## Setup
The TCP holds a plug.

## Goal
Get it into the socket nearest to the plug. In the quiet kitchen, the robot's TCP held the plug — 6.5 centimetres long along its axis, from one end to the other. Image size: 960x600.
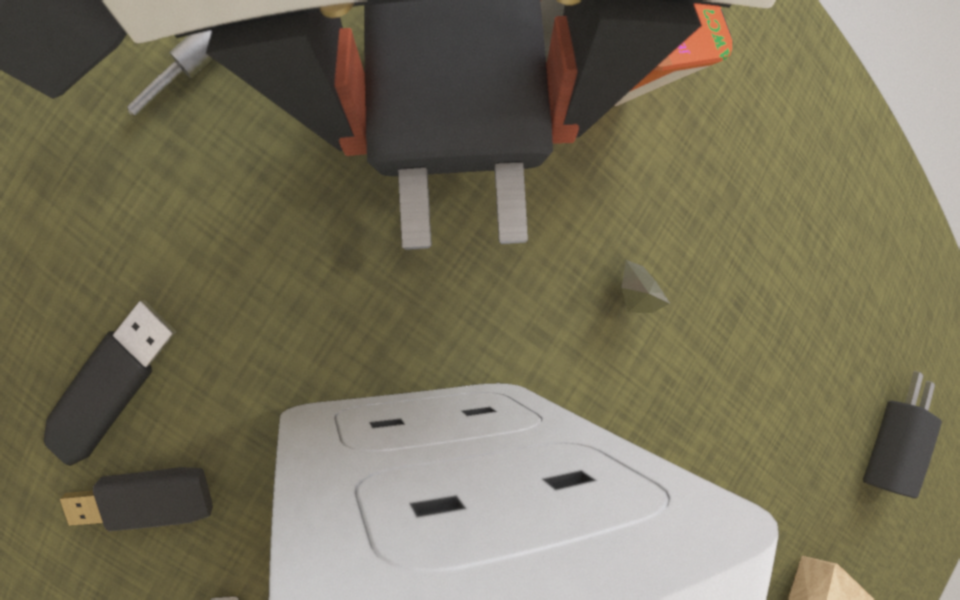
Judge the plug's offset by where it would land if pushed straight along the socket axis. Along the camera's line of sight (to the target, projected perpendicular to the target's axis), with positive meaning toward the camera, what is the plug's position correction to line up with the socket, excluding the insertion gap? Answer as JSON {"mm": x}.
{"mm": 3.6}

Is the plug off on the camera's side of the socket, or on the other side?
the other side

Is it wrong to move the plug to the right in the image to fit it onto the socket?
Yes
